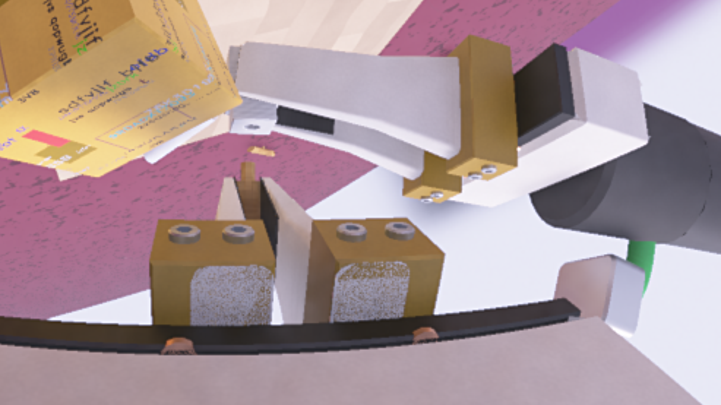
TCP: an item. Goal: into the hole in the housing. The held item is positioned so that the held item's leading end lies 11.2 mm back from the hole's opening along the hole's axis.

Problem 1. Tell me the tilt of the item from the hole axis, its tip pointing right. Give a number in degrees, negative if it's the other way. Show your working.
Tip at (247, 163)
10 mm back along its center line: (247, 195)
If it were straight, that would be at (247, 195)
The difference has a component of 0.5 px right
At about 3.36 px/mm, that's 0.5 / 3.36 = 0.1 mm
Its back end leans asin(0.1 / 10) = 1° that way, so its tip points left
Answer: -1

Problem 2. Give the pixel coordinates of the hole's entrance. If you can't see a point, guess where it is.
(251, 127)

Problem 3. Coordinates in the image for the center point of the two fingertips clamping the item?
(246, 203)

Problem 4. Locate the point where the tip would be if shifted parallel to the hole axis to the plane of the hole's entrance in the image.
(247, 128)
